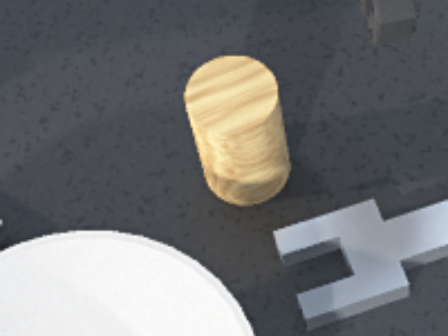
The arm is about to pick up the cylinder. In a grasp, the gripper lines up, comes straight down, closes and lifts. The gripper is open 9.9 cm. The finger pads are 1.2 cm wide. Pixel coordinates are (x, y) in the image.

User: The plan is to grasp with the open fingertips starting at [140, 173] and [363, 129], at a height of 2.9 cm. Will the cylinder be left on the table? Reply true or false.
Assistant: false
